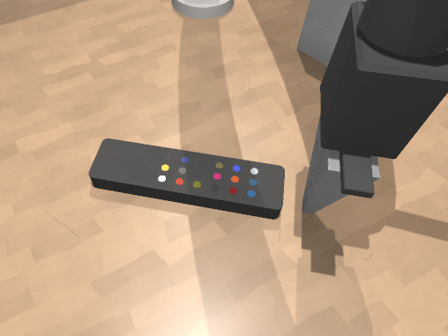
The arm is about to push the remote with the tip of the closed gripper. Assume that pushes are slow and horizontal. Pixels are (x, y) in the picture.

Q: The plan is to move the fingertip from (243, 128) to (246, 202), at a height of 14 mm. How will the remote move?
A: It slides, and turns clockwise by about 25° (seen from above).
